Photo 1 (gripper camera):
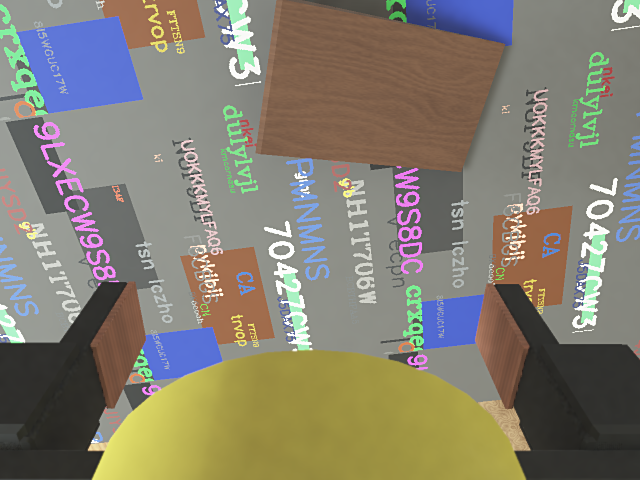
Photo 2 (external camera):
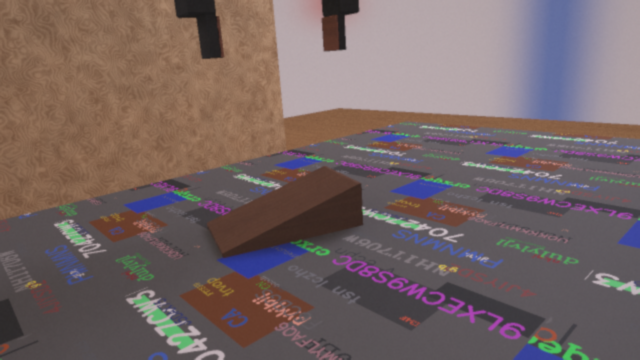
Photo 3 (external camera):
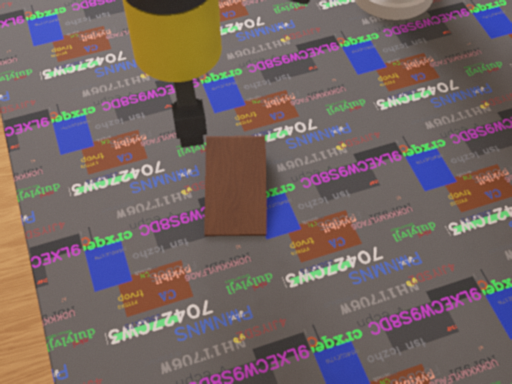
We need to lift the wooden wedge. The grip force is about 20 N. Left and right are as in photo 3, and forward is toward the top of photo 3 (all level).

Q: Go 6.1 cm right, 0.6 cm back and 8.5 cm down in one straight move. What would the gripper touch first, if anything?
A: Nothing
